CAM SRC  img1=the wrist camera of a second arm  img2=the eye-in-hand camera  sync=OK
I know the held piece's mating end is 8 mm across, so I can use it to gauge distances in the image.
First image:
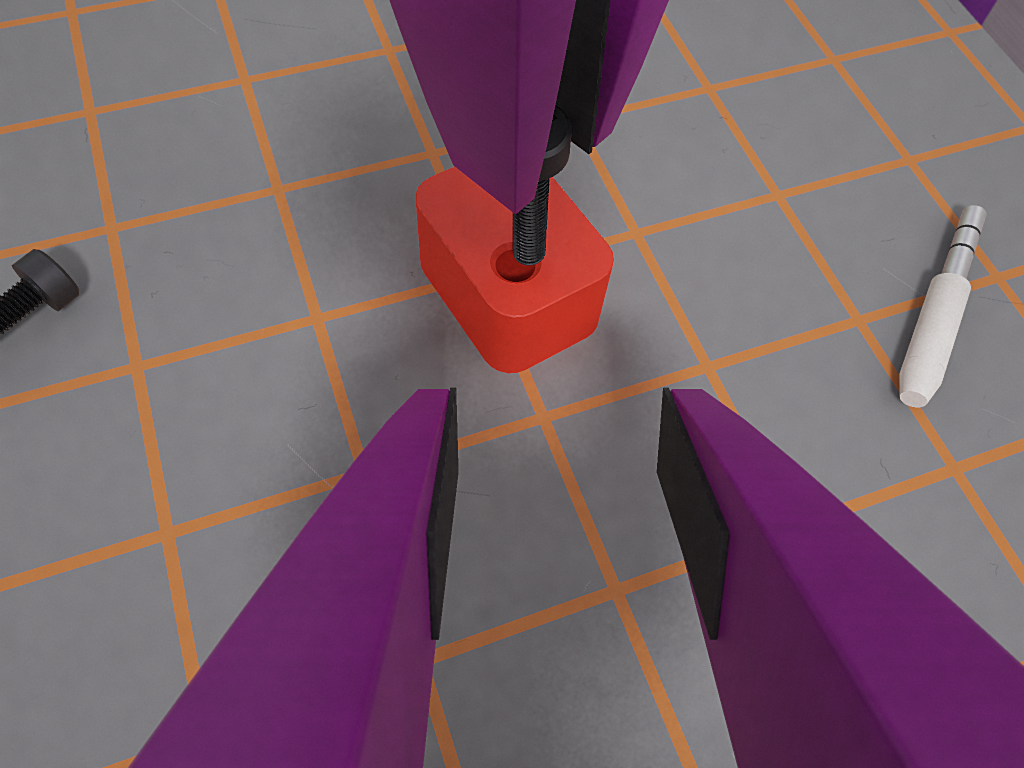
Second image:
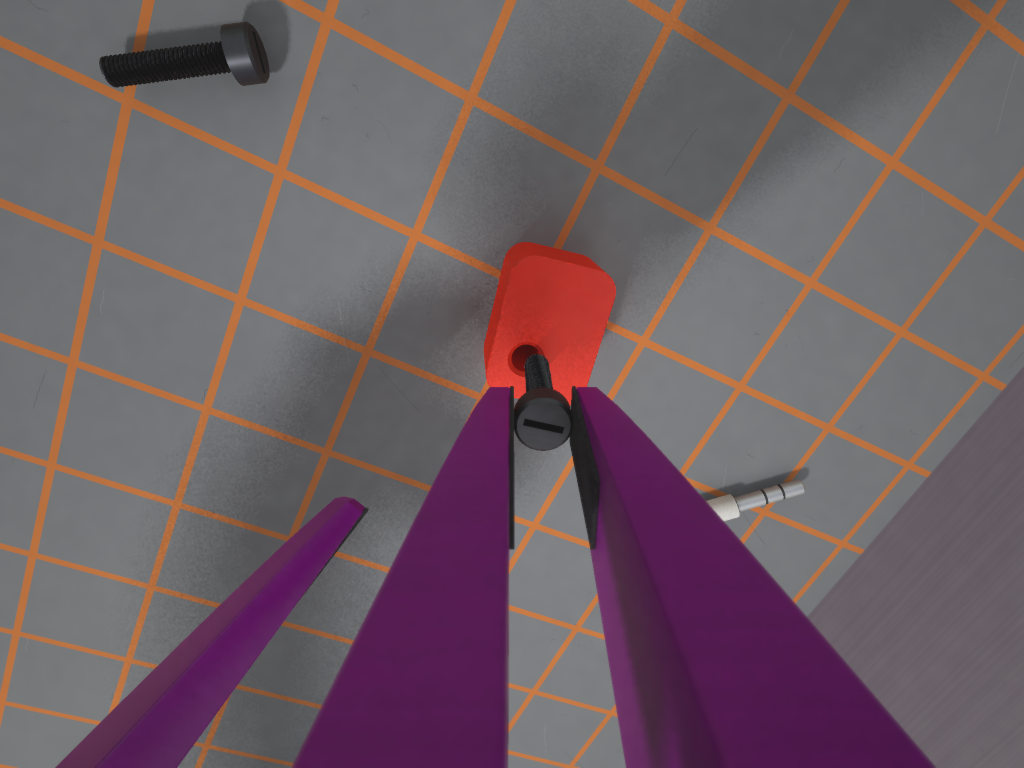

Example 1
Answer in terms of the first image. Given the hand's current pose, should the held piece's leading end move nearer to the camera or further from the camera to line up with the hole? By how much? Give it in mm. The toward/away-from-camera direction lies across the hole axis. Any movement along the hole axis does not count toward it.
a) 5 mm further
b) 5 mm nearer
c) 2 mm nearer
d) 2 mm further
c
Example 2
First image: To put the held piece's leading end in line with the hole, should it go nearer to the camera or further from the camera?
Nearer
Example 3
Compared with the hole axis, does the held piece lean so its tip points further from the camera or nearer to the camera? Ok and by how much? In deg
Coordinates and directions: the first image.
3 degrees further
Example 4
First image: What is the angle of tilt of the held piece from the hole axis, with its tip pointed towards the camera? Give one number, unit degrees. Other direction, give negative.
-3
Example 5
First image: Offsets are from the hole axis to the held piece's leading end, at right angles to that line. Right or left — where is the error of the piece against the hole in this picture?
Right
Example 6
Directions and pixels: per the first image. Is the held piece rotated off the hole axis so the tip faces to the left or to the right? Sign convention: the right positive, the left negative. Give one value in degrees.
3
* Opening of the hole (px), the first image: [515, 262]
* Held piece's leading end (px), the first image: [528, 252]
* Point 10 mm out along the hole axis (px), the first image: [518, 235]
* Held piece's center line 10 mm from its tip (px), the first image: [529, 227]
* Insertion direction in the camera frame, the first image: [-0.05, 0.48, 0.88]
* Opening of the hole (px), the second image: [526, 359]
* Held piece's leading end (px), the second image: [536, 364]
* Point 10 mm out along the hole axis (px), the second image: [529, 371]
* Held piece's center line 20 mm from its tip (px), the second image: [539, 389]
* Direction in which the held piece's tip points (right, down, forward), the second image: [0.00, -0.39, 0.92]
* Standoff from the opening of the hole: 2 mm
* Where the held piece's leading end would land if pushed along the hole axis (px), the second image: [535, 362]
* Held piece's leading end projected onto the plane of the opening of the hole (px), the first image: [528, 257]
